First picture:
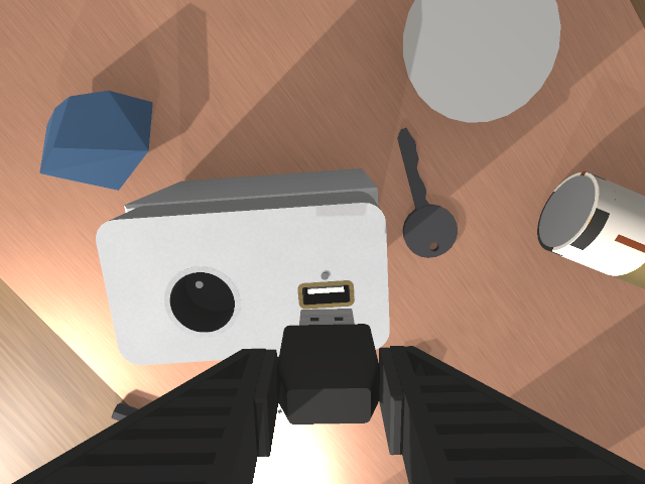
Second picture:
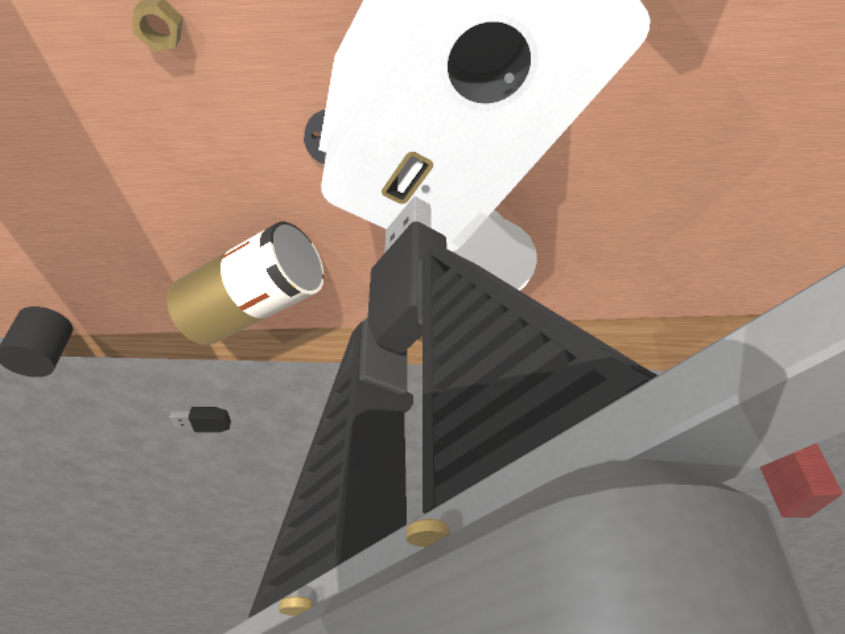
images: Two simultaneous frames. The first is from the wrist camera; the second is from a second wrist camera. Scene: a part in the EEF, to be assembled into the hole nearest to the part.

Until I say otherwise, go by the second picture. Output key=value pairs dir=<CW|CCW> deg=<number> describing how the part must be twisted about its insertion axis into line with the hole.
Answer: dir=CCW deg=3

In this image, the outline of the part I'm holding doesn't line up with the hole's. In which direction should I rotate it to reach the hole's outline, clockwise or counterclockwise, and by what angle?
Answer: Counterclockwise, 3°.

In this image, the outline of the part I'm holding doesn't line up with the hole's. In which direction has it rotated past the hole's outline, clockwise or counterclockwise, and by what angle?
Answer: Clockwise, 3°.
